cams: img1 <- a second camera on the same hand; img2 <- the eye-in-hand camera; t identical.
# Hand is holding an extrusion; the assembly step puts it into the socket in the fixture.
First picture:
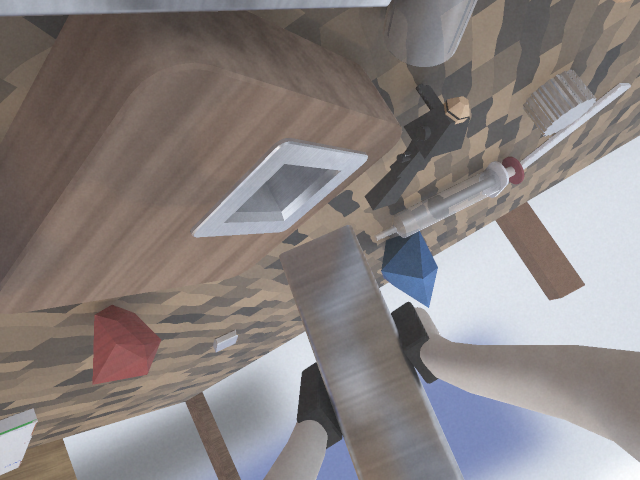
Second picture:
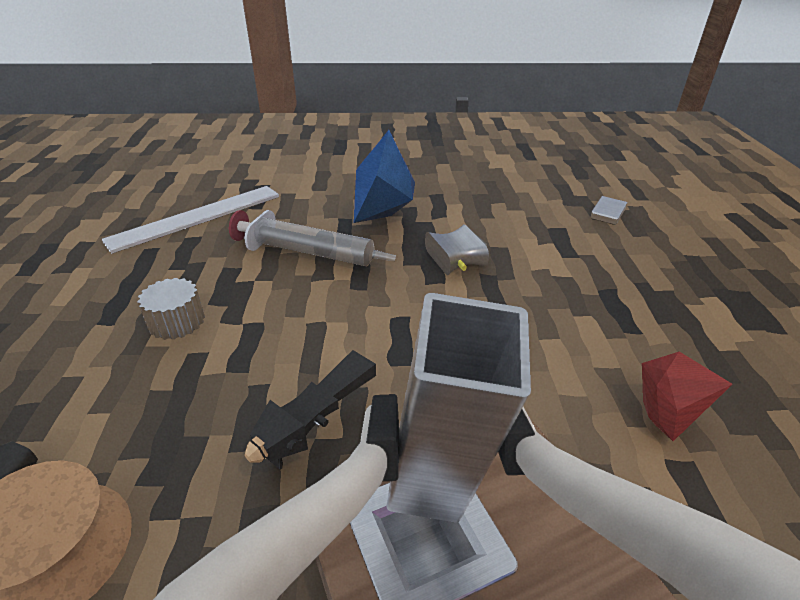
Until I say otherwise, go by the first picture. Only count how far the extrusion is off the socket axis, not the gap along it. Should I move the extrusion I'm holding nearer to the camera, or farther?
I should move it nearer.
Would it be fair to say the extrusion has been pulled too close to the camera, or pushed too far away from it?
pushed
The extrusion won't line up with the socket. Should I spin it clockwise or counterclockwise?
Spin it 31° counterclockwise.
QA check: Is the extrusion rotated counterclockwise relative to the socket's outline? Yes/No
No
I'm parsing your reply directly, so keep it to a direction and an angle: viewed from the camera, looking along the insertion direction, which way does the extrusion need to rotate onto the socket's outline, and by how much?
counterclockwise 31°
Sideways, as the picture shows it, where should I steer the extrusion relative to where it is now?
Further left
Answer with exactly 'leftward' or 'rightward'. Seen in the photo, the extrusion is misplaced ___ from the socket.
rightward
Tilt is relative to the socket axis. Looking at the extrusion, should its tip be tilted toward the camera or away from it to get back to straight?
toward
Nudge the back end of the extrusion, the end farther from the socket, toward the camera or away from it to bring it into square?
Away from it
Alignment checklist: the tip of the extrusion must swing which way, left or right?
left
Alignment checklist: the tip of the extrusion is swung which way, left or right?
right
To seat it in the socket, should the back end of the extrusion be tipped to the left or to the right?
right
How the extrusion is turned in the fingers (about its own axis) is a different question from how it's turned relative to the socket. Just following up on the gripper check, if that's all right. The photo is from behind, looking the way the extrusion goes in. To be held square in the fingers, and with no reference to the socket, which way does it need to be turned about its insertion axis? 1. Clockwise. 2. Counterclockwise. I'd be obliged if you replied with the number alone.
2
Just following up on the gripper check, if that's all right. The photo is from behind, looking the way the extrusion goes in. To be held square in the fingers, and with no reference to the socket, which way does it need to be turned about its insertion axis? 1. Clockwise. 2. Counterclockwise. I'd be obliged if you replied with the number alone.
2
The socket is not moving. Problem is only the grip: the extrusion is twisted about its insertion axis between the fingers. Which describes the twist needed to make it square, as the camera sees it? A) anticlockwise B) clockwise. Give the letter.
A
